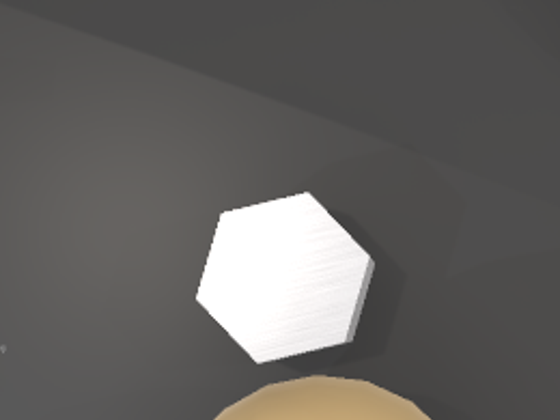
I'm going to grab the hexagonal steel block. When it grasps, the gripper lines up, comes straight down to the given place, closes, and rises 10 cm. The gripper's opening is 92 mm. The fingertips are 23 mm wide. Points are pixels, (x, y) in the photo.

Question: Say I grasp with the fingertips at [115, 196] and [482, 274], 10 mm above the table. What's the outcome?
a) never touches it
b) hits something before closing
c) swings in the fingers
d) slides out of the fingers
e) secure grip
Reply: e
